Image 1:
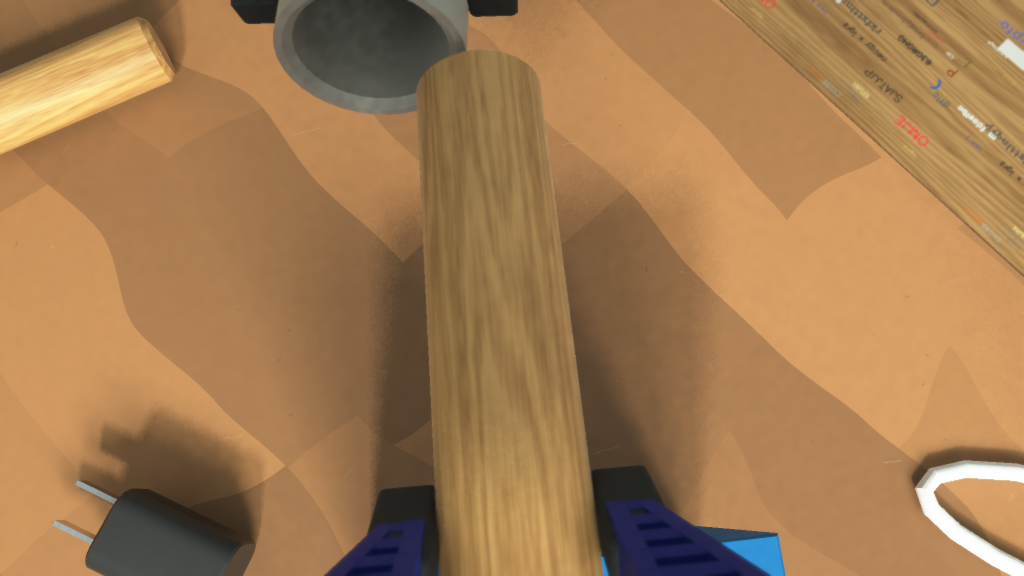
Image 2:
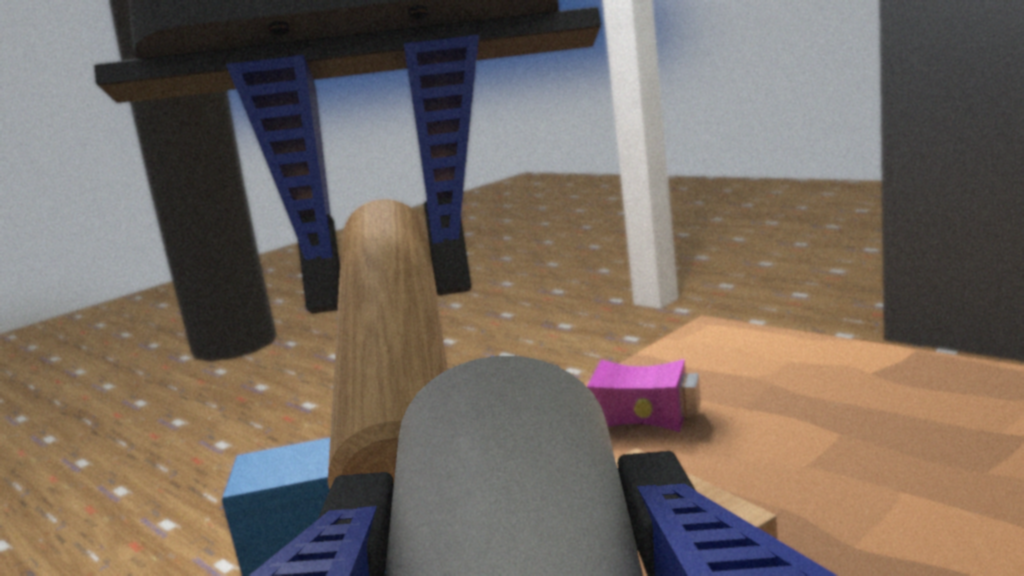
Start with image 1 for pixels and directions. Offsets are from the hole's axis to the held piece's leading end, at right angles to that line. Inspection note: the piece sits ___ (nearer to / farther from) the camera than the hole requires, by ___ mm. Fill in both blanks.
Farther from, 4.1 mm
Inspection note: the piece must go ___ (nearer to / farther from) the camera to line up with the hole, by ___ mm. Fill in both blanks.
Nearer to, 4.1 mm
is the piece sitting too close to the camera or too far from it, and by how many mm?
too far from the camera, 4.1 mm
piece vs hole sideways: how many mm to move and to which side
19.8 mm, left
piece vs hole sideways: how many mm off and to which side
19.8 mm, right
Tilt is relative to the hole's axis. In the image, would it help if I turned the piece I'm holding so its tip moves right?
Yes
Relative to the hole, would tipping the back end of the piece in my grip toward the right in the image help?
No
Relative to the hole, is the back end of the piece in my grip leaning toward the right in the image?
Yes
